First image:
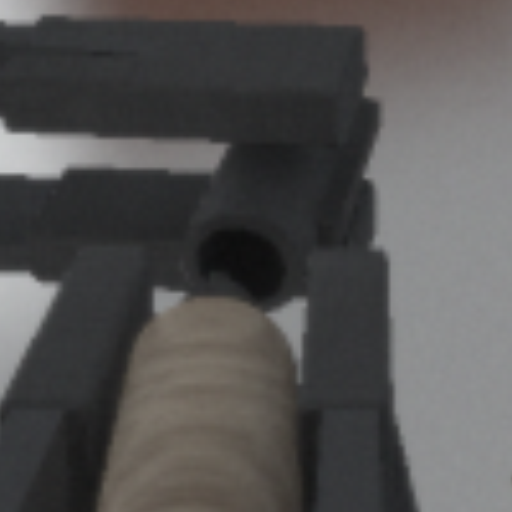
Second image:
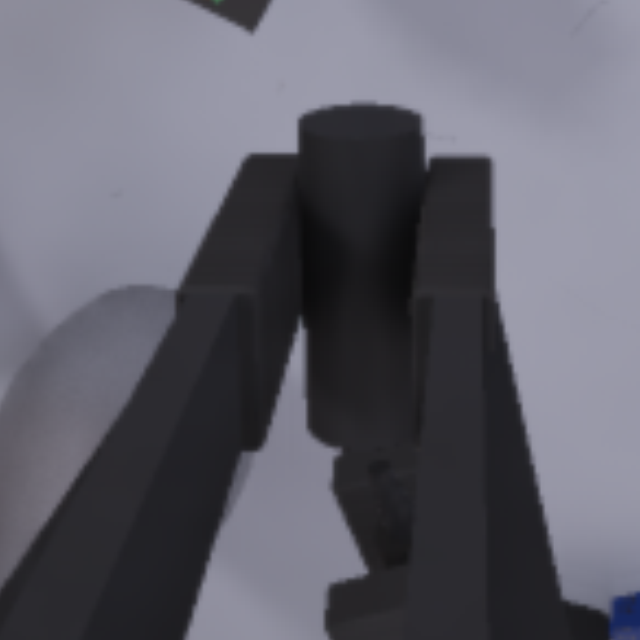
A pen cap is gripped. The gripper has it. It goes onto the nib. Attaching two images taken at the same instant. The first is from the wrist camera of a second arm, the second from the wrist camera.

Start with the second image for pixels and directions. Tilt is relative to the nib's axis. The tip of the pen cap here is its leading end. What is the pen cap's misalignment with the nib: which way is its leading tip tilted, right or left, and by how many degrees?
Left, 19.9 degrees

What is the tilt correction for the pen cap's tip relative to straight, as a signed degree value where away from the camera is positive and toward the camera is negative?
+8.6°

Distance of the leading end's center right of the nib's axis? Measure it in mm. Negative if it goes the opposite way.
0.7

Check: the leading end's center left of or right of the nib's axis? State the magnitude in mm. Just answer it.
0.7 mm right

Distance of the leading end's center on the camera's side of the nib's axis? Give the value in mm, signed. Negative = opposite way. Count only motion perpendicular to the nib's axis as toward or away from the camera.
-1.8

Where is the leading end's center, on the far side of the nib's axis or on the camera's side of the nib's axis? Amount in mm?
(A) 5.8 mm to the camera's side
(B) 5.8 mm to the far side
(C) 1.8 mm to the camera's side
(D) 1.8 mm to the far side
D
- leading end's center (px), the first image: (241, 265)
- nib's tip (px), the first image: (220, 282)
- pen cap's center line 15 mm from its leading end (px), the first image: (274, 185)
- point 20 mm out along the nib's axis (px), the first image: (225, 222)
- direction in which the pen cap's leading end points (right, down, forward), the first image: [-0.19, 0.55, -0.82]
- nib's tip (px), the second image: (378, 467)
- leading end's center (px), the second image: (366, 424)
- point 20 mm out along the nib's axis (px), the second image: (315, 324)
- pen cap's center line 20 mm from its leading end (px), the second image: (363, 247)
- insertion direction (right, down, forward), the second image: [0.27, 0.82, 0.50]
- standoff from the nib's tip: 4.5 mm
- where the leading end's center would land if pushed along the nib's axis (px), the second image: (379, 454)
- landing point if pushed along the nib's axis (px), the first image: (240, 280)
